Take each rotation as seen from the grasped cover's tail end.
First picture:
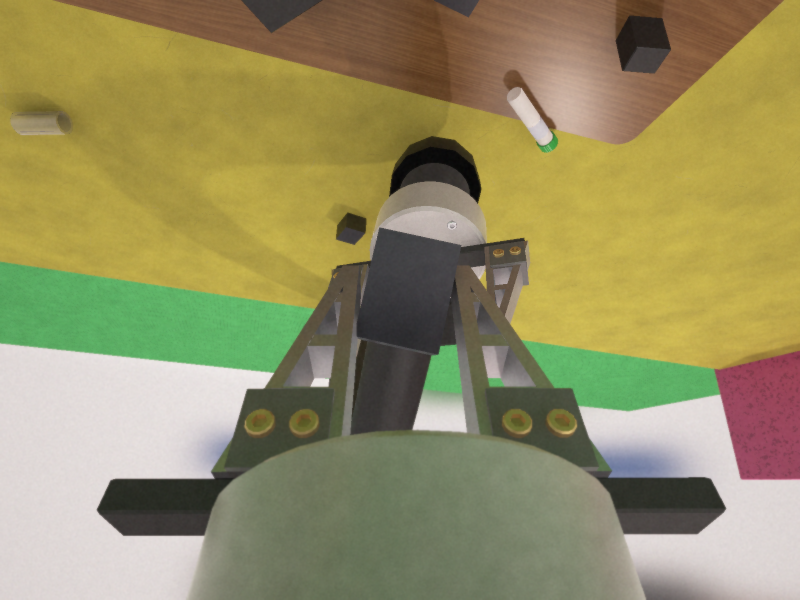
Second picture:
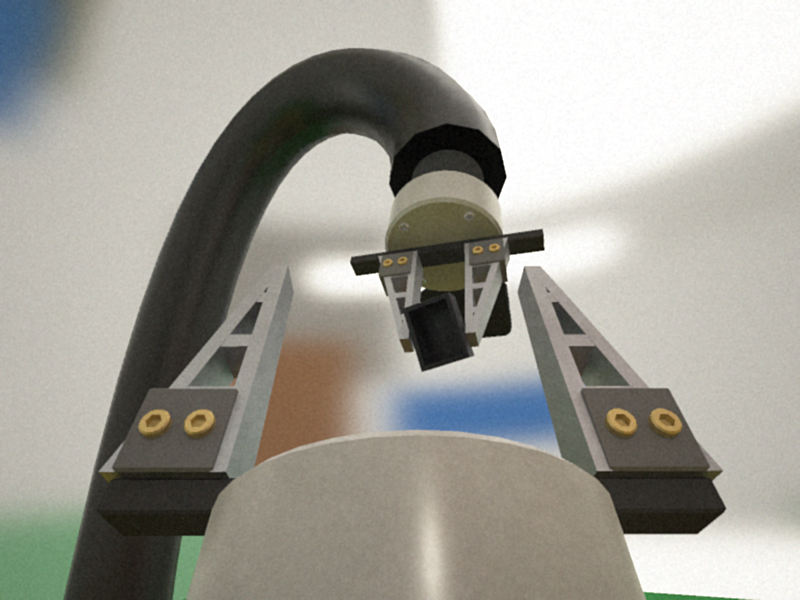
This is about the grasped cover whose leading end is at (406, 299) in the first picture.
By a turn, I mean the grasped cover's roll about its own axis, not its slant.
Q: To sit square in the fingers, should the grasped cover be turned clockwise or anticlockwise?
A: anticlockwise

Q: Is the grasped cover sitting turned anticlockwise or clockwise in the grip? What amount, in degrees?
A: 13 degrees clockwise
